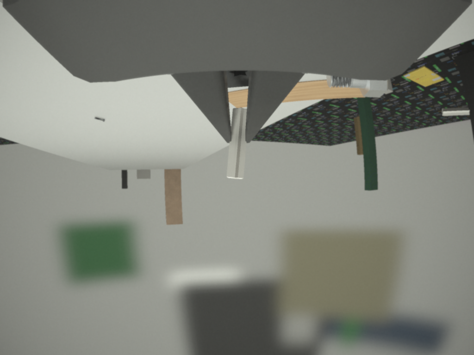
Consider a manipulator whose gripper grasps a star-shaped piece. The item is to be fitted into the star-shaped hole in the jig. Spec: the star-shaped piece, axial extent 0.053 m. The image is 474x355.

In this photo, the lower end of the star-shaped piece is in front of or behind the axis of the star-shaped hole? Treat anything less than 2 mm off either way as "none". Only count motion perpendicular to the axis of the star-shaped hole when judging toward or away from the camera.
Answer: behind
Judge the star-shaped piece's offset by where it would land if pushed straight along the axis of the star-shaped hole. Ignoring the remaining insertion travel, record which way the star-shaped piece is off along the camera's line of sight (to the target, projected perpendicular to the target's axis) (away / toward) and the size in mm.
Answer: Away, 10 mm
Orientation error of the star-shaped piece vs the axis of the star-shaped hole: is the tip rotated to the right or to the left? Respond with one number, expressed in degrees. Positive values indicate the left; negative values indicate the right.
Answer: -7
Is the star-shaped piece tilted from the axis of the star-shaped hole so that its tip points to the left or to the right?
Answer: right
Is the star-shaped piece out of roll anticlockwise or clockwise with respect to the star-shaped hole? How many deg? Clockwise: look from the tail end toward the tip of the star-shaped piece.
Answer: Hard to tell from this view: probably between 16 degrees clockwise and 13 degrees anticlockwise. A closer look or another angle would help.
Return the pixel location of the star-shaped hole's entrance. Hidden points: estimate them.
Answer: [239, 72]
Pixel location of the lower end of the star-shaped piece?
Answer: [241, 109]
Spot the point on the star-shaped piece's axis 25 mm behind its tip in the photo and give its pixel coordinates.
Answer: [238, 140]
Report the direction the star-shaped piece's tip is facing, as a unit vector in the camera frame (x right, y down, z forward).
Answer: [0.09, -1.00, -0.03]
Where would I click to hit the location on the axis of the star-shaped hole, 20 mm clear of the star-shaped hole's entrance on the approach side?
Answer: [240, 96]
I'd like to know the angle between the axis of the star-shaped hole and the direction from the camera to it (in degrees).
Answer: 62
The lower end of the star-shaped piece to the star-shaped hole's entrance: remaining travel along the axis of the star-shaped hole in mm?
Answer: 27 mm
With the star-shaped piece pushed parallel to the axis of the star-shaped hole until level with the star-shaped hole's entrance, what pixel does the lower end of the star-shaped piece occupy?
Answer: [240, 78]
